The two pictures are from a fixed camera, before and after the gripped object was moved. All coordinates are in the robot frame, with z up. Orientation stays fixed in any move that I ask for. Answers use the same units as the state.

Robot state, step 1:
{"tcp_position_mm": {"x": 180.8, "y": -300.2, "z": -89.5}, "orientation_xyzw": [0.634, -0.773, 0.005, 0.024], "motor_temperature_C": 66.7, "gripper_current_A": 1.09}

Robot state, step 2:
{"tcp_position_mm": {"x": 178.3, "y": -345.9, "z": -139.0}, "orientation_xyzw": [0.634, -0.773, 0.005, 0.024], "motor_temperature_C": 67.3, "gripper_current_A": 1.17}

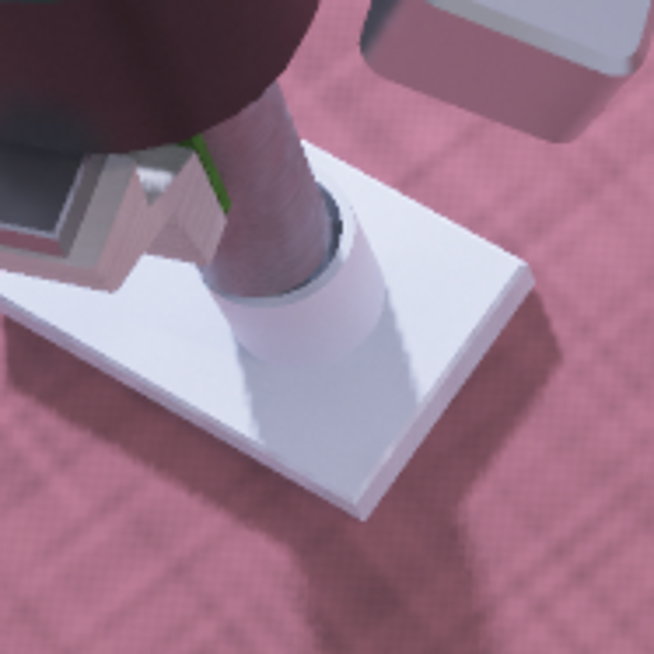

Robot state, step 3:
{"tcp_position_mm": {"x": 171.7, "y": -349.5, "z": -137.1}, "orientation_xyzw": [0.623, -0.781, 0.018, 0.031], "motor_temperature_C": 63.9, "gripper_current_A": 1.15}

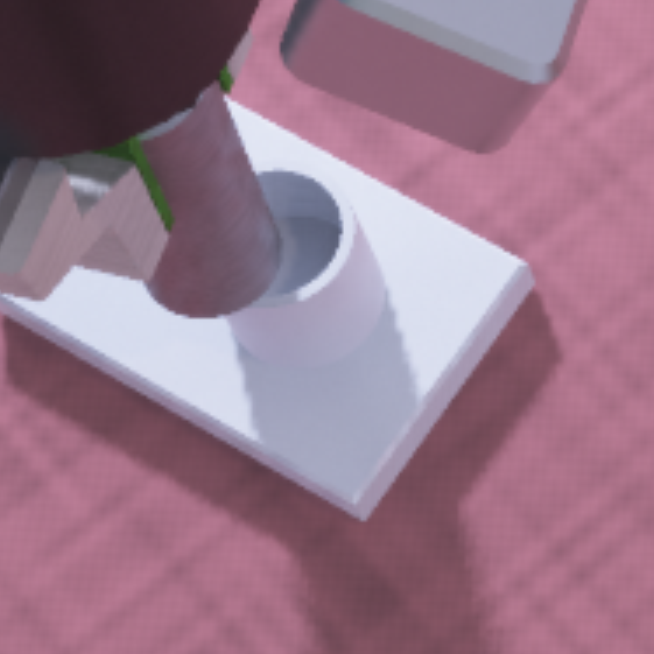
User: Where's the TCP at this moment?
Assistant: {"x": 171.7, "y": -349.5, "z": -137.1}

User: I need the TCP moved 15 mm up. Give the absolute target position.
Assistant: {"x": 171.7, "y": -349.5, "z": -122.1}

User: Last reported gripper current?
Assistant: 1.15 A
